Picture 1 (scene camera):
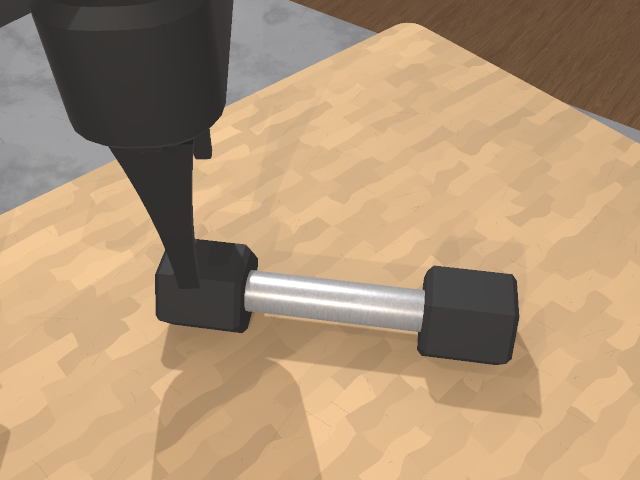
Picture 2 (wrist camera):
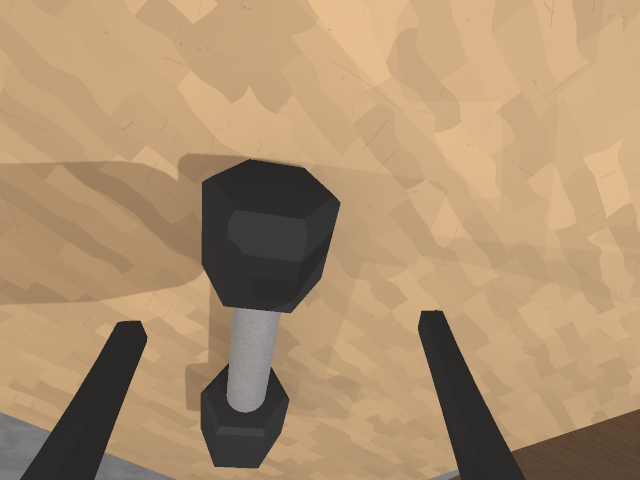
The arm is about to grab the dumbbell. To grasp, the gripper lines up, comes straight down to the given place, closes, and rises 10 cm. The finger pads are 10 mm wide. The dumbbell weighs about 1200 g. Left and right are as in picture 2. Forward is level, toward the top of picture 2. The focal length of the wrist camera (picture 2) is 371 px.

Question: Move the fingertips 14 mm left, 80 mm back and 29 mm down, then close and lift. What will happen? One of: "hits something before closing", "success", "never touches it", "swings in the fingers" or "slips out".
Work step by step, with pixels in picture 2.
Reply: Open fingertips: (180, 388) and (354, 381)
Their height above the table: 45 mm
Way in: clear.
Between the pads: nothing. They close 9 mm short of it.
Answer: never touches it

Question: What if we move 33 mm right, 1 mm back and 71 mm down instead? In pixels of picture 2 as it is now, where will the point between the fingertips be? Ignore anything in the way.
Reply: (357, 209)

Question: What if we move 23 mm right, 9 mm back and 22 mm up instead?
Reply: (357, 401)

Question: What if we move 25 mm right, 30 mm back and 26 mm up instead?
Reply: (362, 447)

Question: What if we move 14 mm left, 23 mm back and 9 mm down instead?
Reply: (250, 346)

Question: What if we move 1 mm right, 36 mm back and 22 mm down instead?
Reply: (293, 340)

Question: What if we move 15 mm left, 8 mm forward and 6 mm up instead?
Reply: (230, 322)
